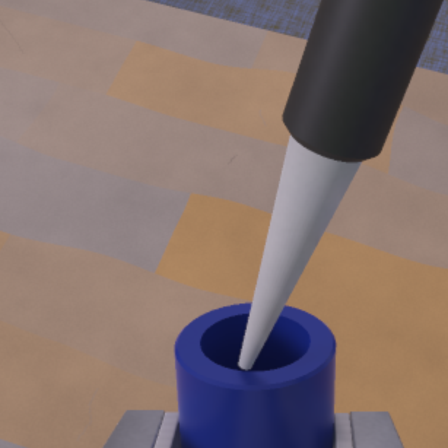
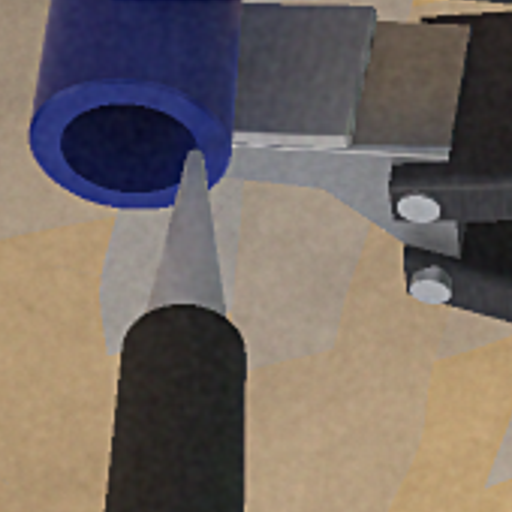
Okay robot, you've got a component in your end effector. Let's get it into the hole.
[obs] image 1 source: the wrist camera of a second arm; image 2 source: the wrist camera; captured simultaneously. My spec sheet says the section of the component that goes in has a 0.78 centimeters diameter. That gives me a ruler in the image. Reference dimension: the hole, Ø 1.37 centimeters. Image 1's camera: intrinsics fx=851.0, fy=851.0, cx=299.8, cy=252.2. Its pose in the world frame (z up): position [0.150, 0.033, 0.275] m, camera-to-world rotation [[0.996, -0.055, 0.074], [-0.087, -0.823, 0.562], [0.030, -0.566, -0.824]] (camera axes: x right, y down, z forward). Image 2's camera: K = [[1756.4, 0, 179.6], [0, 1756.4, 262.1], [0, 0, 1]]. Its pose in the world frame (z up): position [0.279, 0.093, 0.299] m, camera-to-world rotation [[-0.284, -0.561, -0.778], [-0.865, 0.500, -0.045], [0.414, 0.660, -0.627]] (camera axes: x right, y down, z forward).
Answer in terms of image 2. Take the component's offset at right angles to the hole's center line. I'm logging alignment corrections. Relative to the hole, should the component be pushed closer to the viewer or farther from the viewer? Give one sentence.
It should be pushed farther from the viewer.
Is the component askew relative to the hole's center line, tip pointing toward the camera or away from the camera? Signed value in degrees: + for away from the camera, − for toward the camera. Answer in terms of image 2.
19
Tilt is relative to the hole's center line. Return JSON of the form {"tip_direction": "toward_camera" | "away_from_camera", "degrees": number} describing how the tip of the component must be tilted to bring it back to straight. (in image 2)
{"tip_direction": "toward_camera", "degrees": 19}
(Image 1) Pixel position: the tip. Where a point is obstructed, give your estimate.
(245, 365)
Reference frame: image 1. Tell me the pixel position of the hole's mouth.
(255, 340)
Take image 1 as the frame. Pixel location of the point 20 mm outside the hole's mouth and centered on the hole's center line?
(252, 190)
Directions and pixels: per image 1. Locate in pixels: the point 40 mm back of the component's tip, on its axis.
(364, 46)
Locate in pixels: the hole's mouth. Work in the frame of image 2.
(129, 149)
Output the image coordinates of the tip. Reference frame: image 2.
(195, 156)
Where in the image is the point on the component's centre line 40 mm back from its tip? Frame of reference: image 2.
(179, 425)
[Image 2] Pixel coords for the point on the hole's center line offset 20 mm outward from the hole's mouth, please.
(109, 317)
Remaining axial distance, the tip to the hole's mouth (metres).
0.0007 m
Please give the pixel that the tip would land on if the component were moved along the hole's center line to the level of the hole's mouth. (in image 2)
(195, 151)
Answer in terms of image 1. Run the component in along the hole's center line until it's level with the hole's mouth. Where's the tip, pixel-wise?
(245, 369)
